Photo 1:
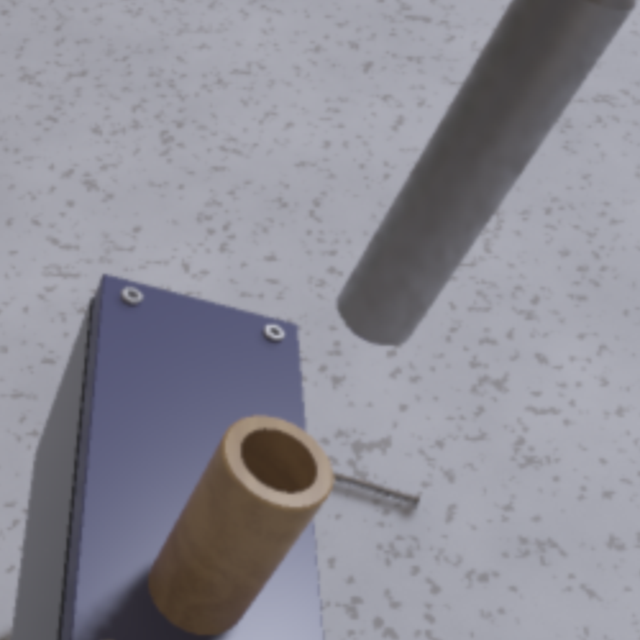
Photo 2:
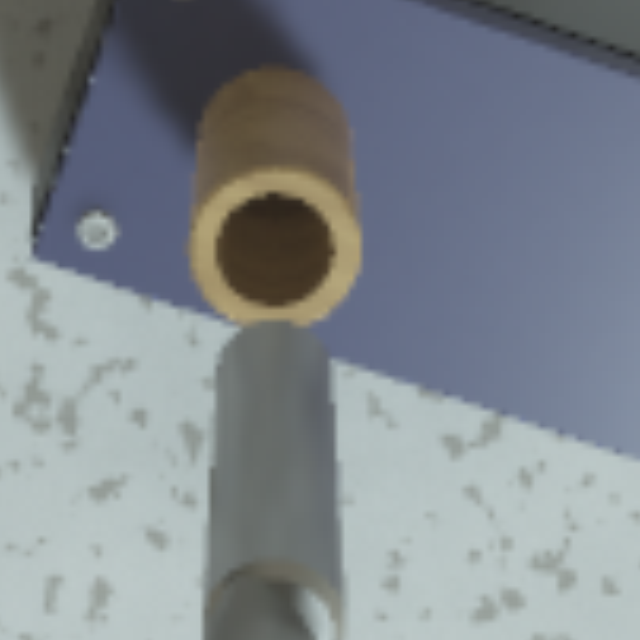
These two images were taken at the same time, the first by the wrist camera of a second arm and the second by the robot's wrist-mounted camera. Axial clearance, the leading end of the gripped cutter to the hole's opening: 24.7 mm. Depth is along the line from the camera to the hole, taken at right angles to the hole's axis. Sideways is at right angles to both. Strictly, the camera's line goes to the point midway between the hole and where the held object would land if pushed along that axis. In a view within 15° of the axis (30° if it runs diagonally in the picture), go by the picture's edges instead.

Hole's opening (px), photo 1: (279, 460)
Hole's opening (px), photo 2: (274, 250)
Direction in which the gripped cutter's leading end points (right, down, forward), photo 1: [-0.29, 0.61, 0.74]
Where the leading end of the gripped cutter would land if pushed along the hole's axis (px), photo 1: (283, 460)
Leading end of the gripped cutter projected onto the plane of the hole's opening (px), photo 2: (274, 256)

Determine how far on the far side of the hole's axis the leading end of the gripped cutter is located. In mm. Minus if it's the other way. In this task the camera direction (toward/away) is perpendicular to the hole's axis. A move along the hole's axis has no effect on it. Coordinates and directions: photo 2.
0.6

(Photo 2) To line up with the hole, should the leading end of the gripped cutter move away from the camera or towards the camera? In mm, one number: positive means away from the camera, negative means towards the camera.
-0.6

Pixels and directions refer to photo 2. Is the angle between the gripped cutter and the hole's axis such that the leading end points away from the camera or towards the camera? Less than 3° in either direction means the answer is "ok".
ok
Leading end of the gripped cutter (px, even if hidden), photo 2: (274, 369)
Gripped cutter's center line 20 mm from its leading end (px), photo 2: (274, 482)
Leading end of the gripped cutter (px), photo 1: (370, 321)
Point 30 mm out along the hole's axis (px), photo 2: (274, 389)
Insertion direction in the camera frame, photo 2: [0.00, -0.25, 0.97]
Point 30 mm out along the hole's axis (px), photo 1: (388, 285)
